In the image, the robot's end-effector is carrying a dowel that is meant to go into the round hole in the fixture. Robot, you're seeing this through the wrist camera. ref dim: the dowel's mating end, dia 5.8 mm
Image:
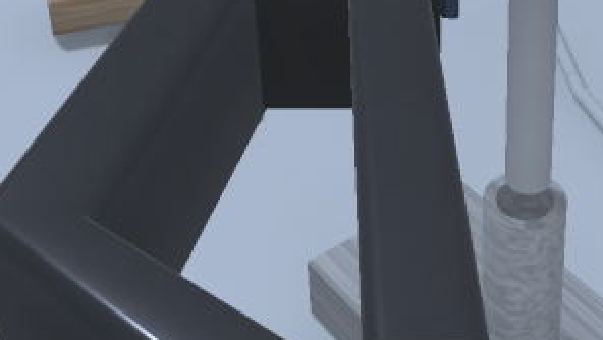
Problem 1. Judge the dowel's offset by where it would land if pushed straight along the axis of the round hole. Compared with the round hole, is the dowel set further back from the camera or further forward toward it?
Further back

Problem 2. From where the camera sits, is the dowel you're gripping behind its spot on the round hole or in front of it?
Behind
